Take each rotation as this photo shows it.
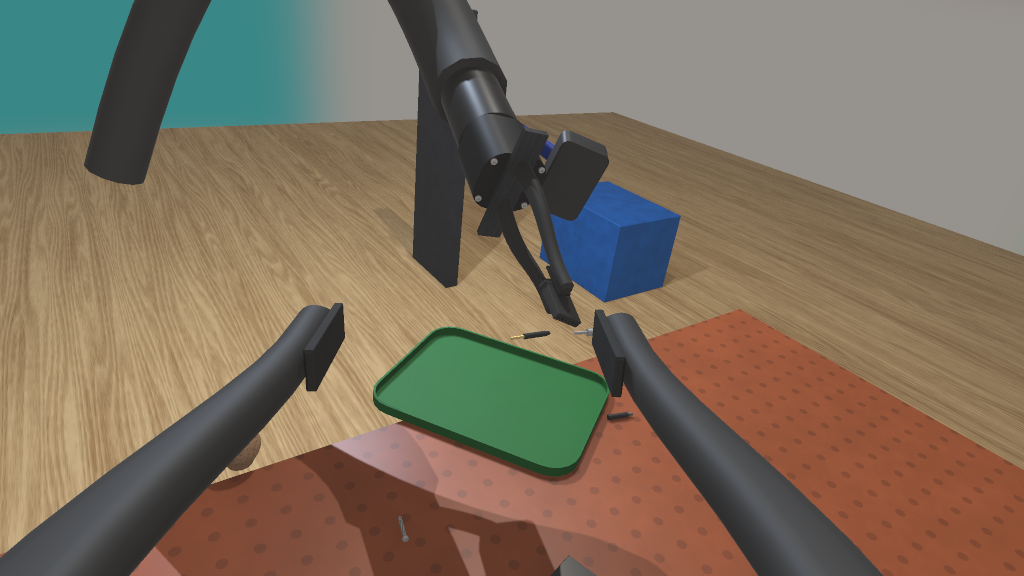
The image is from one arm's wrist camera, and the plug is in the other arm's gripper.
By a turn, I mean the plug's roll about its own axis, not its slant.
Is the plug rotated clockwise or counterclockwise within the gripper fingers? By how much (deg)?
Clockwise, 19.9°
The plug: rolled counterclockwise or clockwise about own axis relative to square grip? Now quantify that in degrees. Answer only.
Clockwise, 19.9°
